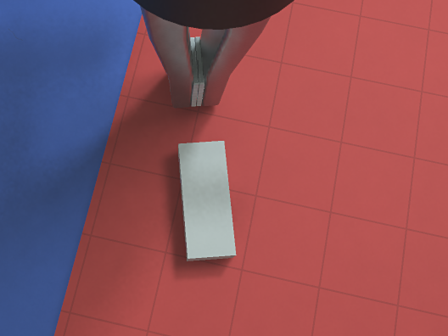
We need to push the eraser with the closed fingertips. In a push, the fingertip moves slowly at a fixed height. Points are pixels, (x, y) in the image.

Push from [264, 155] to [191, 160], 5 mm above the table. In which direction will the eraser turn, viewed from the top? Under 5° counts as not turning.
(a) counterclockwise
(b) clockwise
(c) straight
a
